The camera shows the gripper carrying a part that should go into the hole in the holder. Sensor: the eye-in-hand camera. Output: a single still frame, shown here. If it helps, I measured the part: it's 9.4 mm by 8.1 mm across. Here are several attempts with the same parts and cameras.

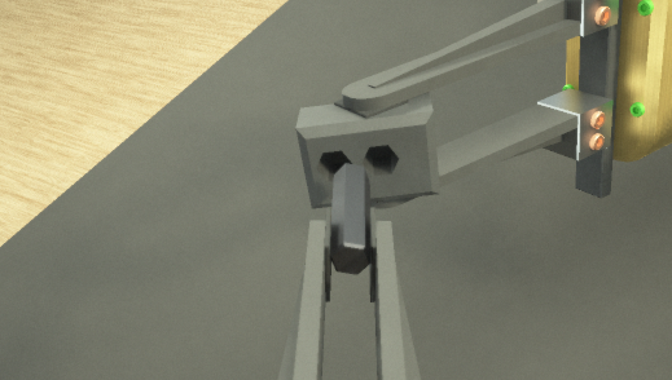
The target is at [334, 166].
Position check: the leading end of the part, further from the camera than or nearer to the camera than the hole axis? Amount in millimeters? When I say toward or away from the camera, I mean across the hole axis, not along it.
Nearer, 1.9 mm
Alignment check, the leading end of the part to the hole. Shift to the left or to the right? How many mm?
Left, 4.7 mm
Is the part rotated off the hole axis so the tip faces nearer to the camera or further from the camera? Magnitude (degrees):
Nearer, 4°

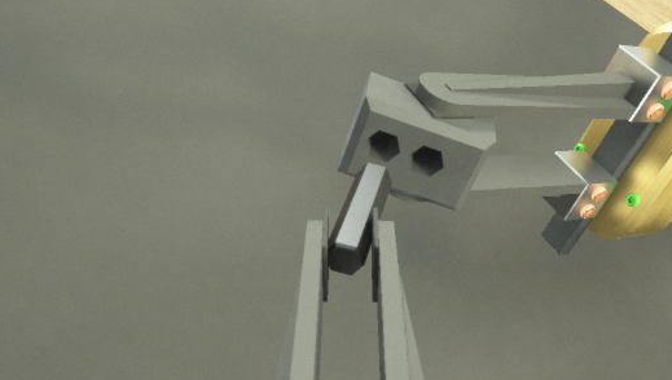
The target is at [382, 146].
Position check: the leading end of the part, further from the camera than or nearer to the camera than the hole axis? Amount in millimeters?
Further, 2.6 mm
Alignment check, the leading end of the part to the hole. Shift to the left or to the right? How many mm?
Right, 0.9 mm
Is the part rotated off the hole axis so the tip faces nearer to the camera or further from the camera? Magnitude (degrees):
0°

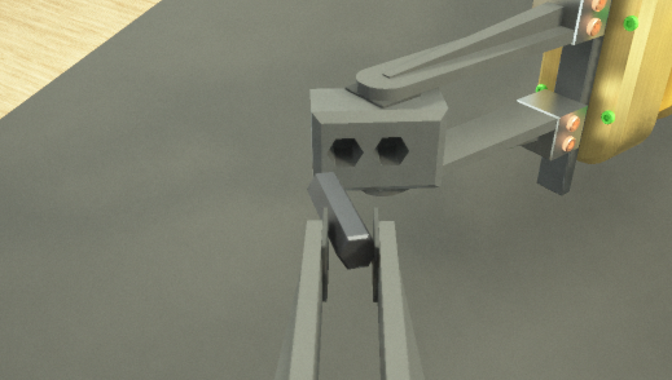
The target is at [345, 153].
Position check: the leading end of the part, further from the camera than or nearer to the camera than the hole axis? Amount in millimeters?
Further, 2.4 mm
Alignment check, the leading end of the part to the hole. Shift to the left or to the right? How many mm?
Right, 6.5 mm
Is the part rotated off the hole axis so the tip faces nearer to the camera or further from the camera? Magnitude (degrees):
Further, 5°

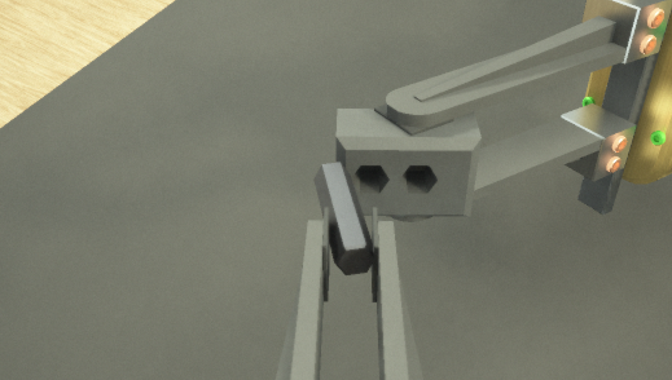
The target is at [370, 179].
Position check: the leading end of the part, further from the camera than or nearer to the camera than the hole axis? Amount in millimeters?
Nearer, 1.7 mm
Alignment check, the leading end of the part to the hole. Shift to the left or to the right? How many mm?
Right, 9.9 mm
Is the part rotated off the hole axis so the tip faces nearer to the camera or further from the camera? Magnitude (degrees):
Further, 1°
